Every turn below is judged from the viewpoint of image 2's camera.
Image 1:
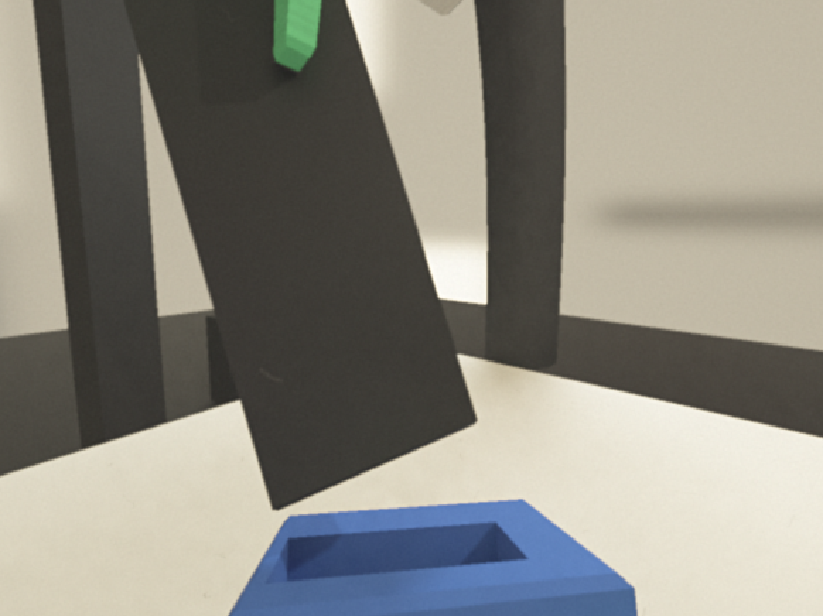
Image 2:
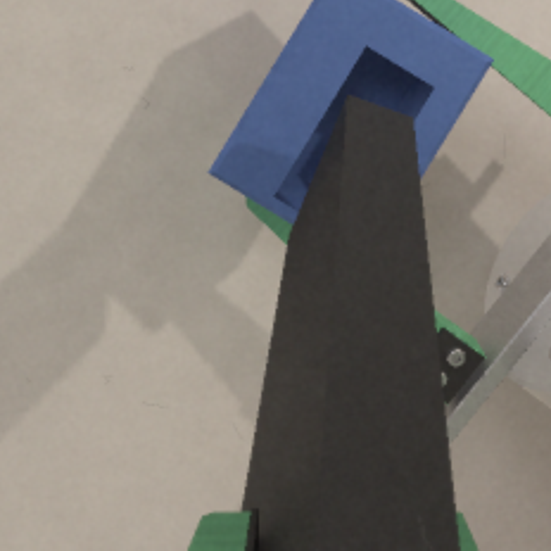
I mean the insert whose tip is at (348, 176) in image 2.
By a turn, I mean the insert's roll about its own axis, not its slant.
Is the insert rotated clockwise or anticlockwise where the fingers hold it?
Clockwise

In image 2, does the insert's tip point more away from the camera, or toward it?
Away

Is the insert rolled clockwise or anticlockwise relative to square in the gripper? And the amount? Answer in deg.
Clockwise, 21 deg
